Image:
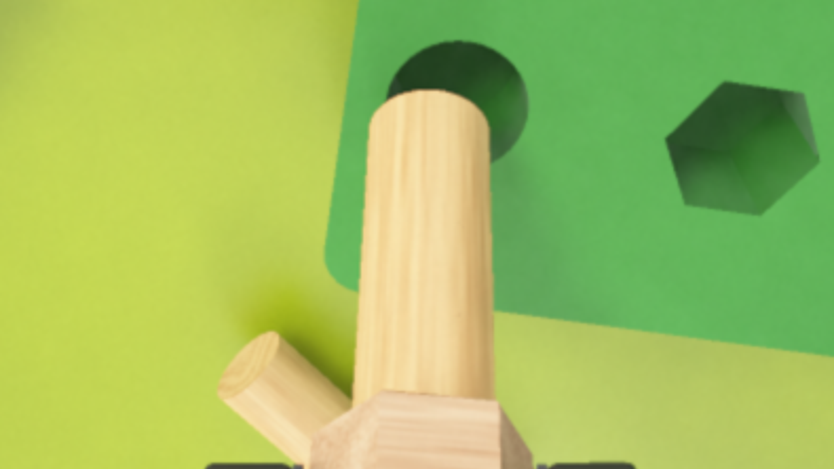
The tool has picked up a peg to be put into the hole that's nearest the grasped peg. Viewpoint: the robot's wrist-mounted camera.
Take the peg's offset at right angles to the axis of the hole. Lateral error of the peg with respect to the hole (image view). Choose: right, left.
Left
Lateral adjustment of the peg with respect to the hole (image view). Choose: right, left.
Right
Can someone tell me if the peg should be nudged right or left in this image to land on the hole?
It should be nudged right.
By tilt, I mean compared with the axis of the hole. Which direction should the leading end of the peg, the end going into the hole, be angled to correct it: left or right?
left
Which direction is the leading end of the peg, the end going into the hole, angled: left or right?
right
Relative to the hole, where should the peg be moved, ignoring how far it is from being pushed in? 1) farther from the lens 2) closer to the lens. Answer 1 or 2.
2
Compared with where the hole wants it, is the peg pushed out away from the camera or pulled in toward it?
Pushed out
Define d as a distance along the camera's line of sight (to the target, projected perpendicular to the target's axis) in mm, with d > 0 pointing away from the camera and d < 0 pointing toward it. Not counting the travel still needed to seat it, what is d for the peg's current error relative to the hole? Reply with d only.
1.3
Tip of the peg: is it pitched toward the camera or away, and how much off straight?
Toward, 21°
